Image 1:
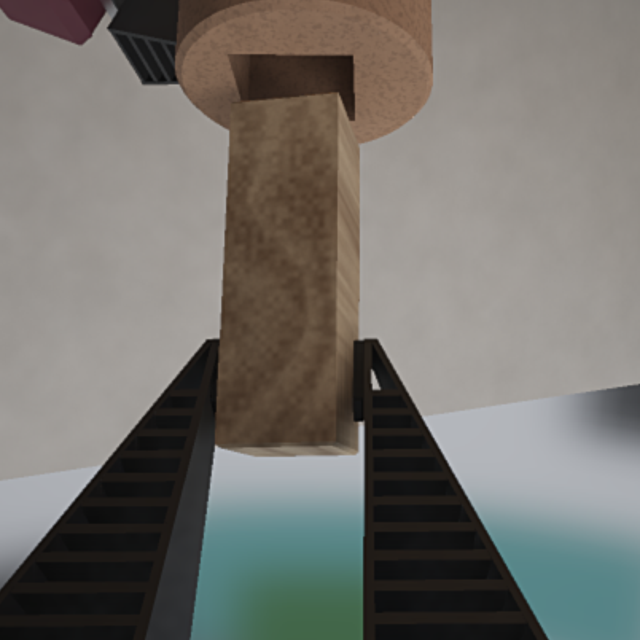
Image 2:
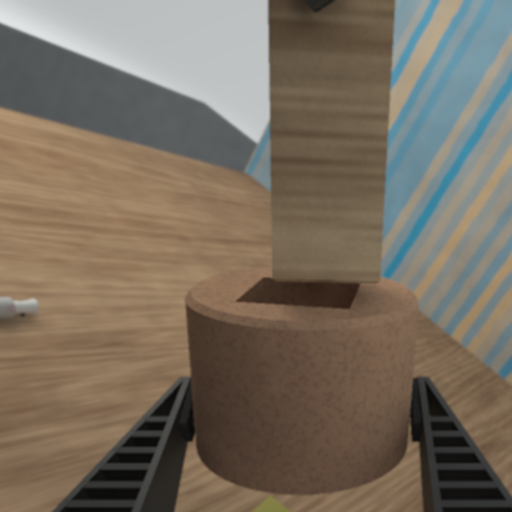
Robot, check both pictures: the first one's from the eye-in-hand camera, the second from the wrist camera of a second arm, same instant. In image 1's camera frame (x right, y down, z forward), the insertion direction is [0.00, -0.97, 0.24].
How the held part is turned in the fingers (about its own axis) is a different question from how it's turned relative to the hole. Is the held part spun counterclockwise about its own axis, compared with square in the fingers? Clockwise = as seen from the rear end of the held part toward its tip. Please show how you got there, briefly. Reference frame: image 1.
Across its tip, its midline runs from (252, 127) to (346, 119)
Square in the fingers, that would run from (250, 123) to (347, 123)
So it's rolled about 10° counterclockwise
So: yes
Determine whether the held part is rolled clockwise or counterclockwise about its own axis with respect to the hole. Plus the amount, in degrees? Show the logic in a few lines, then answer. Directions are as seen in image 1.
Across its tip, its midline runs from (252, 127) to (346, 119)
Matched to the hole, that would run from (250, 123) to (347, 123)
So it's rolled about 10° counterclockwise
So: counterclockwise, 10°
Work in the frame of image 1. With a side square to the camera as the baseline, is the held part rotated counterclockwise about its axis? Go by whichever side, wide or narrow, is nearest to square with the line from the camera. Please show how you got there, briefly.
Across its tip, its midline runs from (252, 127) to (346, 119)
Square to the camera, that would run from (249, 120) to (347, 126)
So it's rolled about 16° counterclockwise
So: yes
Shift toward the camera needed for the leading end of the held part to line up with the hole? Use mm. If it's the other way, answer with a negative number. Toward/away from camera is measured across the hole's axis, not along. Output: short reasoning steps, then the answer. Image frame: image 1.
Image 1: tip at (298, 123), hole at (296, 90)
Image 2: tip at (325, 271), hole at (302, 291)
Let g be the gap along the axis, d the offset away from image 1's camera, and s the offset to the right in image 1
s ≈ 0.8 mm
In image 1 it looks 7.3 mm out along the axis: 0.85 g + 0.53 d = 7.3
In image 2 it looks 5.4 mm across the axis (right is positive): 0.96 d + 0.29 s = 5.4
Solving: g = 5.2 mm, d = 5.4 mm
So: +5.4
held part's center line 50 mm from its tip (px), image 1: (294, 331)
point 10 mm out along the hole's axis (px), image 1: (295, 130)
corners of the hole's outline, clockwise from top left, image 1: (227, 54), (353, 54), (355, 121), (247, 120)
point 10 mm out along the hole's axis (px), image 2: (302, 251)
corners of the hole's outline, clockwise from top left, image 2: (234, 301), (263, 277), (360, 283), (349, 309)
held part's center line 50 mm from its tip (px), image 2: (329, 37)
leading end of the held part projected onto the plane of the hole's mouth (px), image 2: (324, 292)
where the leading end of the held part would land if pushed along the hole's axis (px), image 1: (299, 103)
